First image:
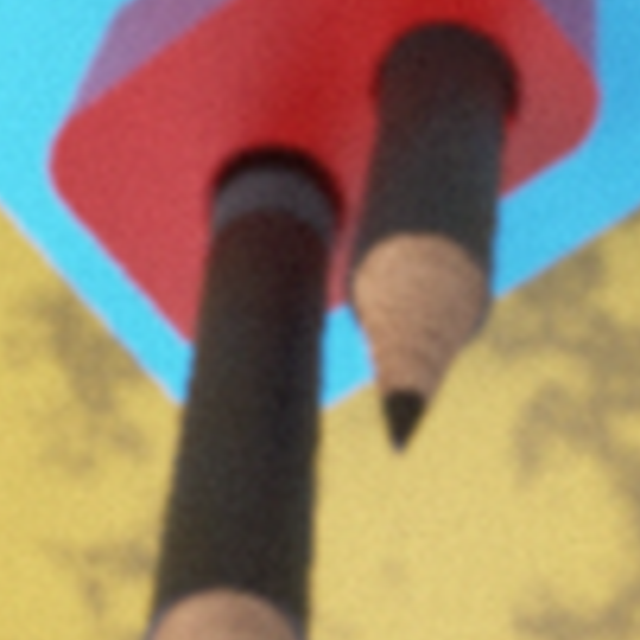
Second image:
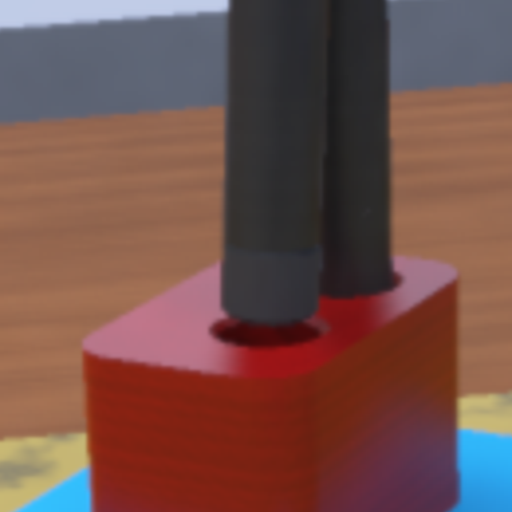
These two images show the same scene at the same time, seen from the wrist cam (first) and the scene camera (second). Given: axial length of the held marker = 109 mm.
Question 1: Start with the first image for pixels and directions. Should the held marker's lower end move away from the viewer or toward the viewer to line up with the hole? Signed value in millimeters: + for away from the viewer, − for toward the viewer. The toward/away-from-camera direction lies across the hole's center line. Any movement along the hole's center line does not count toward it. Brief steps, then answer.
The first image: leading end at [272, 224], hole at [275, 208]
The second image: leading end at [269, 314], hole at [268, 328]
Let g be the gap along the axis, d the offset away from the first image's camera, and s the offset to the right in the first image
s ≈ 0.1 mm
In the first image it looks 1.7 mm out along the axis: 0.45 g + 0.89 d = 1.7
In the second image it looks 2.0 mm out along the axis: 0.95 g - 0.31 d + 0.05 s = 2.0
Solving: g = 2.3 mm, d = 0.7 mm
=> -0.7
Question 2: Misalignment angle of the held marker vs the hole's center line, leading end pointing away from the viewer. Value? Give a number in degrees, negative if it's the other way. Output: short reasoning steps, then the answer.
Leading end at [272, 224]
50 mm back along its center line: [247, 452]
If it were straight, that would be at [210, 459]
The difference has a component of 15.4 px toward the viewer
At about 9.05 px/mm, that's 15.4 / 9.05 = 1.7 mm
Its back end leans asin(1.7 / 50) = 2° that way, so its leading end points away from the viewer
=> 2
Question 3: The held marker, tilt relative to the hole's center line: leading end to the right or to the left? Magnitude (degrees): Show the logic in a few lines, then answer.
Leading end at [272, 224]
50 mm back along its center line: [247, 452]
If it were straight, that would be at [210, 459]
The difference has a component of 33.9 px to the right
At about 10.63 px/mm, that's 33.9 / 10.63 = 3.2 mm
Its back end leans asin(3.2 / 50) = 4° that way, so its leading end points to the left
=> left, 4 degrees
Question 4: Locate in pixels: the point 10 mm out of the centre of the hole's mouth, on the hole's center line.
[265, 248]
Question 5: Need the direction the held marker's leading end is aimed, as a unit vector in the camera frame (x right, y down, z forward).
[0.03, -0.45, 0.89]
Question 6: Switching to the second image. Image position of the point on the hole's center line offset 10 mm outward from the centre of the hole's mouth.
[266, 261]
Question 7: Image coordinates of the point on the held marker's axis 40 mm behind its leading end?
[277, 34]
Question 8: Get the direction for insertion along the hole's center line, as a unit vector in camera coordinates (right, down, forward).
[0.06, 0.94, 0.34]
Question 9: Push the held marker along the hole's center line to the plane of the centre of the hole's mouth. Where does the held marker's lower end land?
[269, 330]
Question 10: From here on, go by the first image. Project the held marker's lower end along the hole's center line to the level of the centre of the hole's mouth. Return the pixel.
[274, 214]
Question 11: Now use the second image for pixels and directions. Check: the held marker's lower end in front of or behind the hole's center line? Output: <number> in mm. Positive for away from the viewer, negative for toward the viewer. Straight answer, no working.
-0.7
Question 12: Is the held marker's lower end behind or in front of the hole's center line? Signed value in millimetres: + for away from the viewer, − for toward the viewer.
-0.7
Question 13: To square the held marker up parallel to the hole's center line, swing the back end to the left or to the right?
left
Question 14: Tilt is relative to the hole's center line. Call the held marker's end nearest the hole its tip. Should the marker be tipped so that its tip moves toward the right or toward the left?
Its tip should move toward the right.
